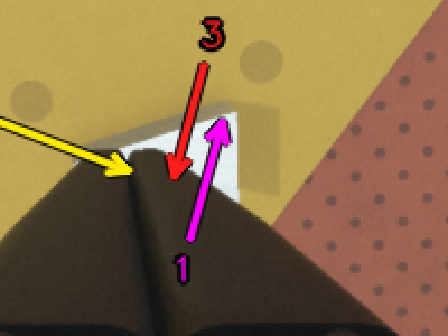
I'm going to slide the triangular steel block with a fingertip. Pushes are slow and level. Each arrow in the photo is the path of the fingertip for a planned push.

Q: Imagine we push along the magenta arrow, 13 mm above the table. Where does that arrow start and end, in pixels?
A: From [190, 238] to [222, 122]

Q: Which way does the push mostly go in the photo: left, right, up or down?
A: up

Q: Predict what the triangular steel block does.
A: It slides, and turns counterclockwise by about 60° (seen from above).
